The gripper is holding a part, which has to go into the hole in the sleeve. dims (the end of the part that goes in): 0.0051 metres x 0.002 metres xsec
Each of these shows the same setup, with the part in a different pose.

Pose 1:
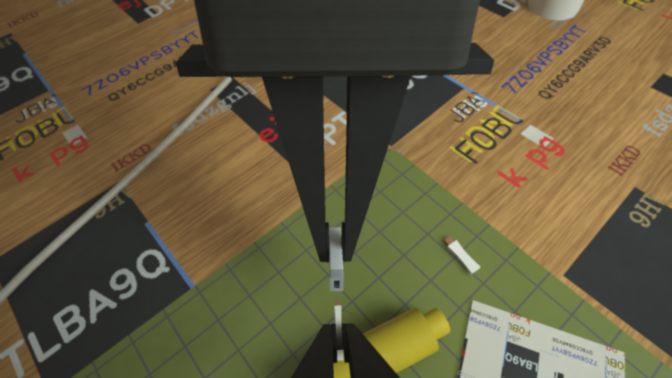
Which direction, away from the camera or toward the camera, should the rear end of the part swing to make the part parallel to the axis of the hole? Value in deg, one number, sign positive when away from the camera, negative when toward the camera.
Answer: 0
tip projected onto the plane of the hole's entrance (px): (336, 284)
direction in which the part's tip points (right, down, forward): [-0.03, -0.57, 0.82]
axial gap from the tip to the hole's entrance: 11 mm

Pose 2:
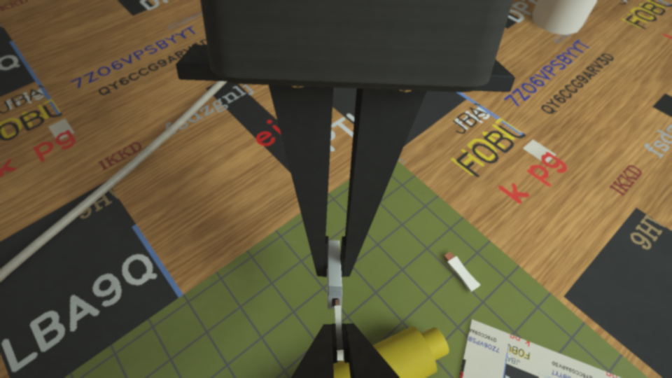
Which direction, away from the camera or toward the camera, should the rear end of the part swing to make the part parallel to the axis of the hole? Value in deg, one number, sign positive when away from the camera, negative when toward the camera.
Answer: 0
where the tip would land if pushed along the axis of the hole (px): (337, 302)
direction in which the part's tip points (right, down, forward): [-0.03, -0.57, 0.82]
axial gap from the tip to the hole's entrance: 0 mm

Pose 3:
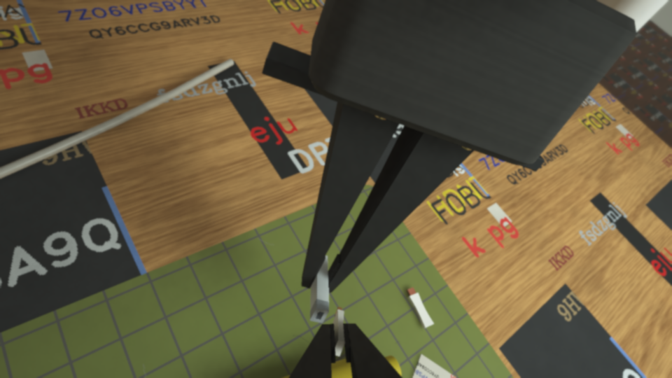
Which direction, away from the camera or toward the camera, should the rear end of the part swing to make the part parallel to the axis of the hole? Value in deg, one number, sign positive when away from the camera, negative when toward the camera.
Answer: +19
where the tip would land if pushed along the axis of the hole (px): (338, 309)
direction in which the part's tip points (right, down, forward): [-0.01, -0.25, 0.97]
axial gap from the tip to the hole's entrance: 1 mm

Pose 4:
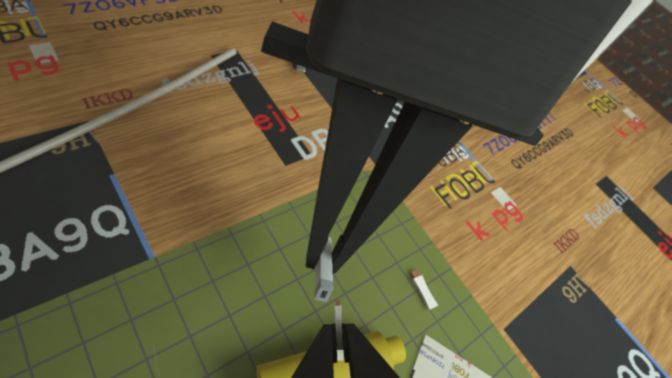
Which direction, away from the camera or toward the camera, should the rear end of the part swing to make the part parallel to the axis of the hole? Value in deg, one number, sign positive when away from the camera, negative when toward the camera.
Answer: 0
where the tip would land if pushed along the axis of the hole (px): (337, 289)
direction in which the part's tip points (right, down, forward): [-0.02, -0.56, 0.83]
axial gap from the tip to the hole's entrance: 8 mm

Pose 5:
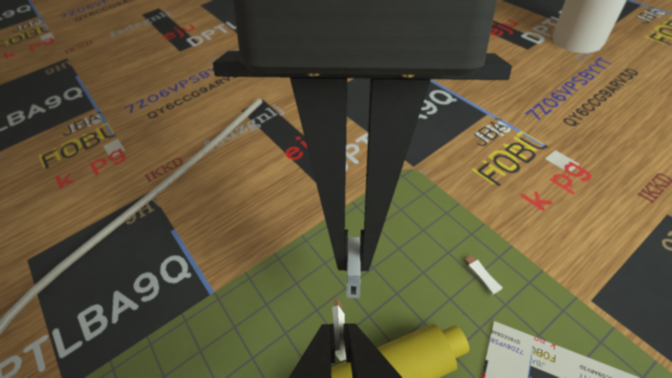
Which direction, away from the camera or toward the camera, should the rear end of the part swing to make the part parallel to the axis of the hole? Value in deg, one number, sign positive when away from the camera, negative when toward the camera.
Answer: -6
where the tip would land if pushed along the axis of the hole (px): (338, 288)
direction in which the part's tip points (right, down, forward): [-0.03, -0.57, 0.82]
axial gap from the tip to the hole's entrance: 10 mm

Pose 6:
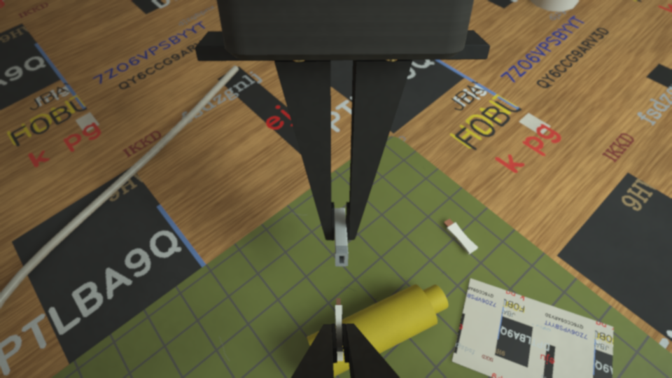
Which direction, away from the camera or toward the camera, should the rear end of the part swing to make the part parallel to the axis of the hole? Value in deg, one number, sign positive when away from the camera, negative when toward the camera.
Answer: -3
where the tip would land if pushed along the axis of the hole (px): (336, 259)
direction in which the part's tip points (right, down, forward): [-0.01, -0.62, 0.78]
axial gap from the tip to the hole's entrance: 27 mm

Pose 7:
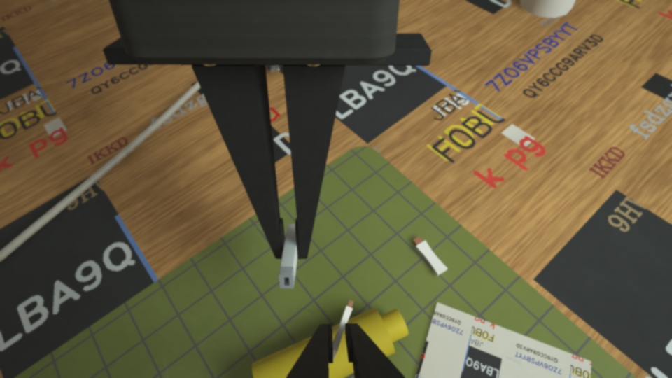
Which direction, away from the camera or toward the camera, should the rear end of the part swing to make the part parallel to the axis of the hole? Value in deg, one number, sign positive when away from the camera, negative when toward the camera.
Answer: -2
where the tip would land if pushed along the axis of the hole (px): (350, 288)
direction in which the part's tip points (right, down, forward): [0.31, -0.55, 0.77]
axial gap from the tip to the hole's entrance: 10 mm
